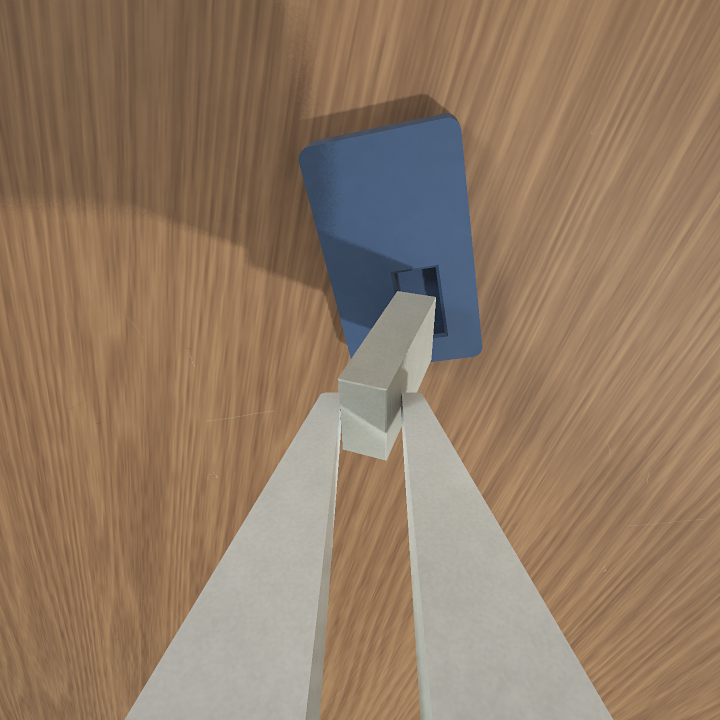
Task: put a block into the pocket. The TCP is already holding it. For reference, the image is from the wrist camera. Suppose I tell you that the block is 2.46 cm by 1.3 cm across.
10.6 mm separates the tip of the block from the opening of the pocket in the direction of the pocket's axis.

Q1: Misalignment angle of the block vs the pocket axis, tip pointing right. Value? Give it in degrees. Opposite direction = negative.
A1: 15
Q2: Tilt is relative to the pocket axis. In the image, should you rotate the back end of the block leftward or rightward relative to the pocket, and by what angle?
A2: Rightward, 15°
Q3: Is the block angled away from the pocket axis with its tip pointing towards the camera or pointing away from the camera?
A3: Towards
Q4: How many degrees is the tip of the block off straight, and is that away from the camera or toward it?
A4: 2°, toward the camera
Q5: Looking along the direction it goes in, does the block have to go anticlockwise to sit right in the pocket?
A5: Yes
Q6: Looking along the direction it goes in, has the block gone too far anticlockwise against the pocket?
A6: No
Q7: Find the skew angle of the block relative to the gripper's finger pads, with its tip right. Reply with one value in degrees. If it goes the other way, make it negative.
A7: 19
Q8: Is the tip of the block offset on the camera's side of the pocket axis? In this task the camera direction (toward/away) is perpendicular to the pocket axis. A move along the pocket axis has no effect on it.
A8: No
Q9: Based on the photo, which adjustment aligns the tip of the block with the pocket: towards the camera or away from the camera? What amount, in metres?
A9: 0.0026 m towards
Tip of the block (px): (415, 326)
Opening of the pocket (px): (420, 305)
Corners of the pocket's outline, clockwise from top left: (394, 274), (435, 268), (444, 334), (406, 339)
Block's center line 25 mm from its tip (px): (392, 366)
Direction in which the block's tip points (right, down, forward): [0.33, -0.54, 0.77]
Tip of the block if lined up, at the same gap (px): (420, 319)
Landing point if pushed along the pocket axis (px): (415, 311)
